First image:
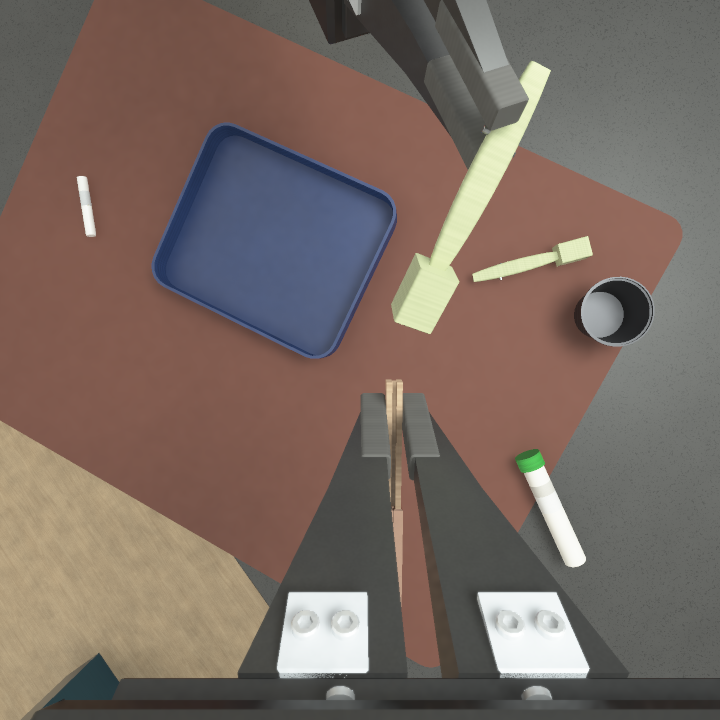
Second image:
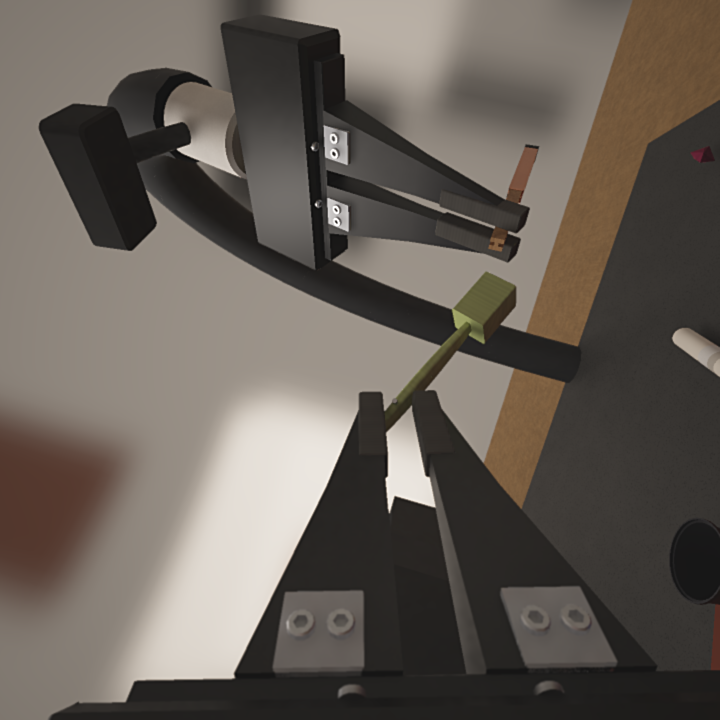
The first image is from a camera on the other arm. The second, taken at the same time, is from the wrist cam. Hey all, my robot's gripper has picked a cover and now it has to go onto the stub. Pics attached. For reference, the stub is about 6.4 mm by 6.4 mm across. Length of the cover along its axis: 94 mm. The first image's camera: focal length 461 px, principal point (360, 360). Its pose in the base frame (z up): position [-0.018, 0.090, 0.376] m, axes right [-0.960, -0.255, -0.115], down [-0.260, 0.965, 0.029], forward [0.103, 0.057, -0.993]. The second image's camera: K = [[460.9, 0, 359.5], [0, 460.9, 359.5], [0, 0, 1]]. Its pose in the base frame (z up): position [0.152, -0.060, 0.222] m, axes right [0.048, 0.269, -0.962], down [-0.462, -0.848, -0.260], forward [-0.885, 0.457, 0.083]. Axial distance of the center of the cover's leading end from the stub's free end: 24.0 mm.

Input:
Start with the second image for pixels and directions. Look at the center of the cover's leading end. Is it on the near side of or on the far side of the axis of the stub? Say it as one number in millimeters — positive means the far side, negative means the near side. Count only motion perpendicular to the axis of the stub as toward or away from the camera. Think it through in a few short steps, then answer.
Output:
The second image: leading end at (501, 288), stub at (496, 244)
The first image: leading end at (410, 319), stub at (394, 380)
Let g be the gap along the axis, d the offset away from the second image's camera, and s the offset to the right in the second image
s ≈ 8.6 mm
In the second image it looks 17.6 mm out along the axis: 0.52 g + 0.86 d - 0.03 s = 17.6
In the first image it looks 25.3 mm out along the axis: 0.98 g + 0.21 s = 25.3
Solving: g = 24.0 mm, d = 6.3 mm
Answer: 6.3
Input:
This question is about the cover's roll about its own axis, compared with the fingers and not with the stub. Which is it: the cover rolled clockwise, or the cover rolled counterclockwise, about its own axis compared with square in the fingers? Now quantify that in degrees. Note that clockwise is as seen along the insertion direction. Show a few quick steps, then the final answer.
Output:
Across its leading end, its midline runs from (486, 281) to (516, 296)
Square in the fingers, that would run from (486, 277) to (515, 299)
So it's rolled about 20° counterclockwise
Answer: counterclockwise, 20°
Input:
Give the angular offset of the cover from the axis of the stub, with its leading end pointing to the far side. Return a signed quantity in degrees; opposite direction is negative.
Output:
-25
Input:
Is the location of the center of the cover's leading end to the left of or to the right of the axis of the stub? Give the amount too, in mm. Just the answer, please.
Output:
right, 8.6 mm
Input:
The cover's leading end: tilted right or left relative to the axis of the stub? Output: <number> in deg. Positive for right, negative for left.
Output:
20
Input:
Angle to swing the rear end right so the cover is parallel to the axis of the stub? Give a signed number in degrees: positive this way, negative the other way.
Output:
20
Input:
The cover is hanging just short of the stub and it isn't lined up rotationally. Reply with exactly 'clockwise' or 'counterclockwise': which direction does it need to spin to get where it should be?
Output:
clockwise
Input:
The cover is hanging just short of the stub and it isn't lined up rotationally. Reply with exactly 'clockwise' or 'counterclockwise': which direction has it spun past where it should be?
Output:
counterclockwise
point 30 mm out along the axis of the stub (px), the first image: (395, 305)
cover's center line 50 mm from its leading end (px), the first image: (470, 201)
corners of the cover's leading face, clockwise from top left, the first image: (390, 303), (425, 316), (431, 335), (393, 322)
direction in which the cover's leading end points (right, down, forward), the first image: [-0.37, 0.78, 0.50]
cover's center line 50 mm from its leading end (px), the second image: (431, 369)
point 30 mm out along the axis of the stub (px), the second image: (483, 279)
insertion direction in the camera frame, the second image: [0.38, -0.67, 0.64]
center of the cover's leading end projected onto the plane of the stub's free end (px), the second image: (510, 260)
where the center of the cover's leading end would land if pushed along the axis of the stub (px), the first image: (409, 376)
